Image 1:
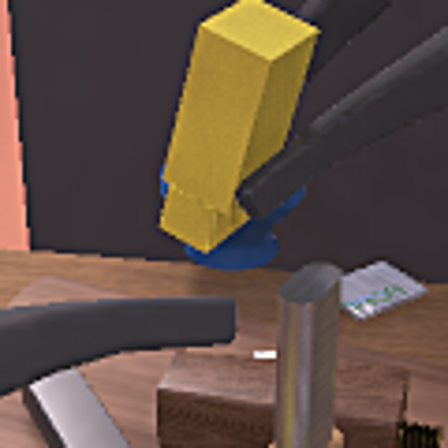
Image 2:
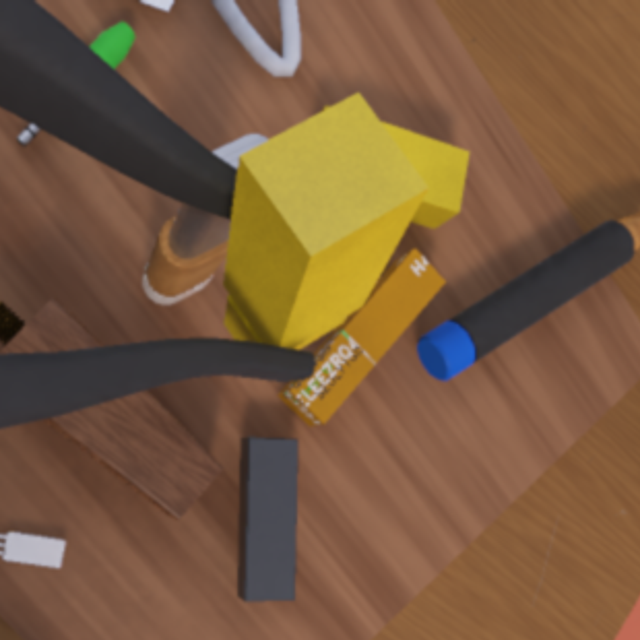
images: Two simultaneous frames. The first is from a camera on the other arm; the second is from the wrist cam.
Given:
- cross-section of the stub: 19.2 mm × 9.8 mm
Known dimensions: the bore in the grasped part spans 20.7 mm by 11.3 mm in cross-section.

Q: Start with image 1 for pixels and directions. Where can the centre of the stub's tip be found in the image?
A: (310, 282)

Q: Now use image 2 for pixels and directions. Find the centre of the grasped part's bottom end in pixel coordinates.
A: (284, 321)

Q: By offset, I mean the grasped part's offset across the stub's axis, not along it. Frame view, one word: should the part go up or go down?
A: up

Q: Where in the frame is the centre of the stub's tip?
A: (238, 166)

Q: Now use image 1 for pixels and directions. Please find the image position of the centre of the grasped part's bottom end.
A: (207, 220)

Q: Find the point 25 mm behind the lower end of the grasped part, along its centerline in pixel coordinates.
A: (231, 134)

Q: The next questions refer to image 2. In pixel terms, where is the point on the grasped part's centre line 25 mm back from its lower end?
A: (304, 264)

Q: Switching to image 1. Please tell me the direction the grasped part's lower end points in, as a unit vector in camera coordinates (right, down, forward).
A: [-0.21, 0.75, 0.63]

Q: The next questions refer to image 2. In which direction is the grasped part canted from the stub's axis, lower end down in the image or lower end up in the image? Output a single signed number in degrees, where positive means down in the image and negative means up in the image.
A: 12

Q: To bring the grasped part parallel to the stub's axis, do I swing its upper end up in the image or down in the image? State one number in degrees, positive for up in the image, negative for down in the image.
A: -12

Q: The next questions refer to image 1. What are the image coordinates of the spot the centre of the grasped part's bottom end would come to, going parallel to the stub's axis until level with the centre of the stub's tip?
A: (207, 229)

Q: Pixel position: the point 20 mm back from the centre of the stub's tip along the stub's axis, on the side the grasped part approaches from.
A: (314, 203)

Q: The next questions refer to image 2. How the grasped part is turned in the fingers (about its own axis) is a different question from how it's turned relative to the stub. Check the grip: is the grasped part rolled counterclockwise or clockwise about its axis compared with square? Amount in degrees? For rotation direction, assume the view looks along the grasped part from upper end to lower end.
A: counterclockwise, 32°

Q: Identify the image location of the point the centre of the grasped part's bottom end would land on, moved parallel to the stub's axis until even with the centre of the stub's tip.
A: (281, 323)

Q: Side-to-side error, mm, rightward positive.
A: 9.7 mm

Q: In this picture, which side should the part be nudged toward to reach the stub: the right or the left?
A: It should be nudged toward the left.

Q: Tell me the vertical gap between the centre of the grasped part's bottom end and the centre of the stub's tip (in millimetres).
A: 2.3 mm
